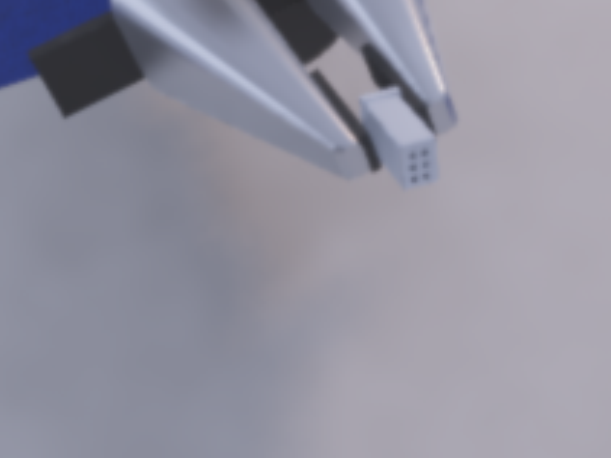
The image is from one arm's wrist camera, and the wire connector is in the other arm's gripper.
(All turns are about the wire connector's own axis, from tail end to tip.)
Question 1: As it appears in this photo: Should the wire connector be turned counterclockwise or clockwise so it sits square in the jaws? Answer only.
Counterclockwise
